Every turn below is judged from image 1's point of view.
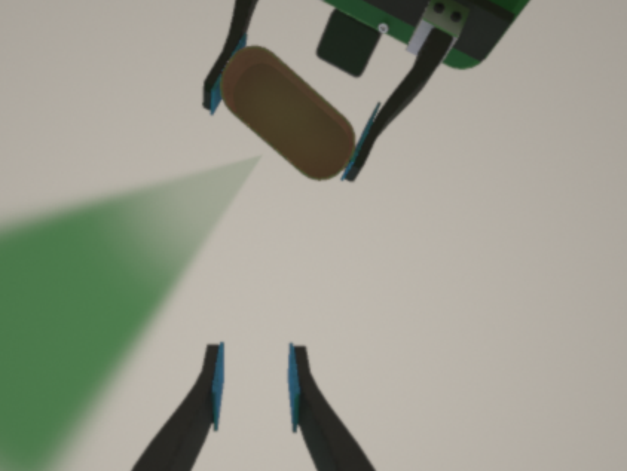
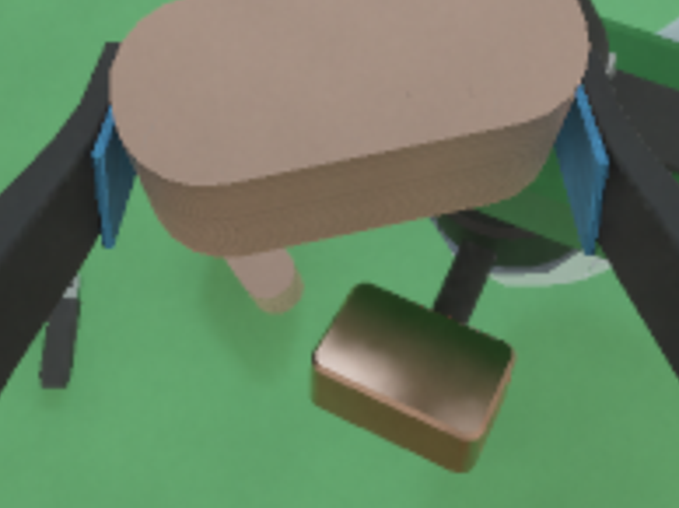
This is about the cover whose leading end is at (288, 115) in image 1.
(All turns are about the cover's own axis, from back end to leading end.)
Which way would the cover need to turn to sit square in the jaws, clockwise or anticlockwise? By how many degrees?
13° anticlockwise

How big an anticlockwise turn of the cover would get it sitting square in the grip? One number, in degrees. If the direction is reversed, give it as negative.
13
